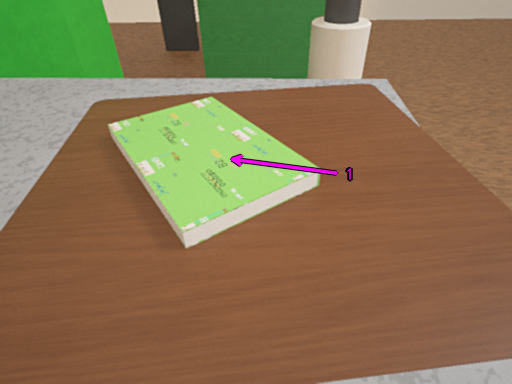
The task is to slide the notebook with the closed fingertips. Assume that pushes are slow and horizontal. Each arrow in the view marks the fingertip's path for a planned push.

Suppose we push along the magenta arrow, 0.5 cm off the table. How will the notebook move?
It slides, and turns clockwise by about 15° (seen from above).
